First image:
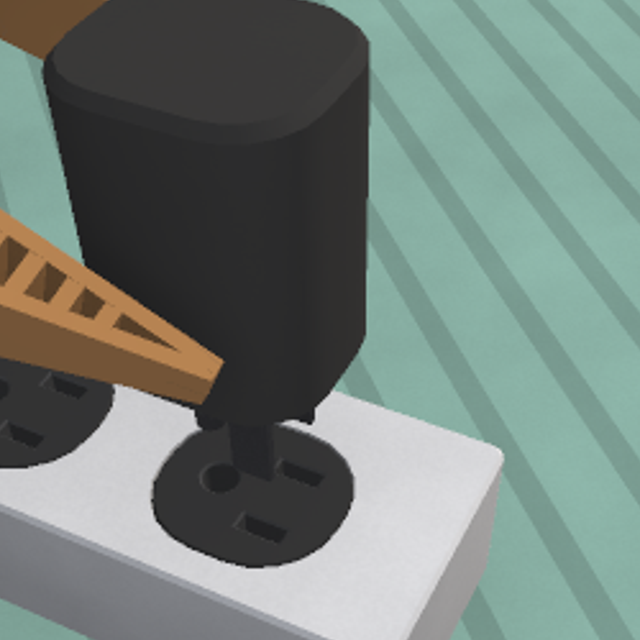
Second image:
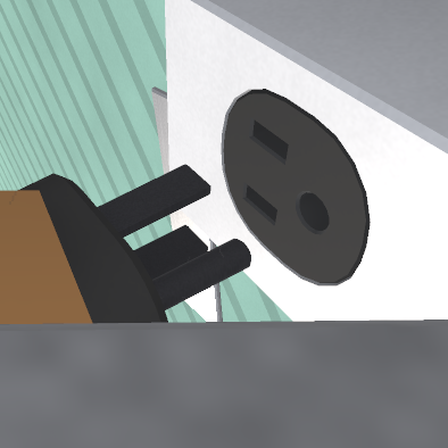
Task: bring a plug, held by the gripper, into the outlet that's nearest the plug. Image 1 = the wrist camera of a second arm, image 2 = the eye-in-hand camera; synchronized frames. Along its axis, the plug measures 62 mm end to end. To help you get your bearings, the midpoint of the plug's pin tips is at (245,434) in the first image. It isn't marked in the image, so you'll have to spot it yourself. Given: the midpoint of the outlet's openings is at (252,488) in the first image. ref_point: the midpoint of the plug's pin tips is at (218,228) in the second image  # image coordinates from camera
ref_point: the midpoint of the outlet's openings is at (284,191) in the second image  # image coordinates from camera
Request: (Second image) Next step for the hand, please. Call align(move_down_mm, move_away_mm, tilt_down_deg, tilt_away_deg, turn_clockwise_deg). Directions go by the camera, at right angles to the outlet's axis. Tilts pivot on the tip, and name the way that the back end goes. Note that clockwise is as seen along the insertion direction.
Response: align(-0.5, 0.2, 0, 0, 0)
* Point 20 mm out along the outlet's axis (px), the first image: (243,399)
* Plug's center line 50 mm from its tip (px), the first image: (216,139)
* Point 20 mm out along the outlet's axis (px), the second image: (172,248)
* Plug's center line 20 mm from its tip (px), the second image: (102,287)
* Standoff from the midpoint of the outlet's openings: 12 mm
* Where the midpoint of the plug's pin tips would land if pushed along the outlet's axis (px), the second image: (286,193)
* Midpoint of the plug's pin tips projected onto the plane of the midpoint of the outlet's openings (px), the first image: (250,487)
